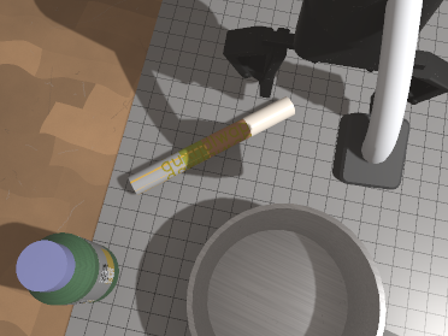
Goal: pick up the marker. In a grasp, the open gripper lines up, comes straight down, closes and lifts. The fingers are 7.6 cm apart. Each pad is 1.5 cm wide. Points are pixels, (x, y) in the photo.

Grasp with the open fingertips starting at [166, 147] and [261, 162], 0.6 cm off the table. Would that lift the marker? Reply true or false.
true
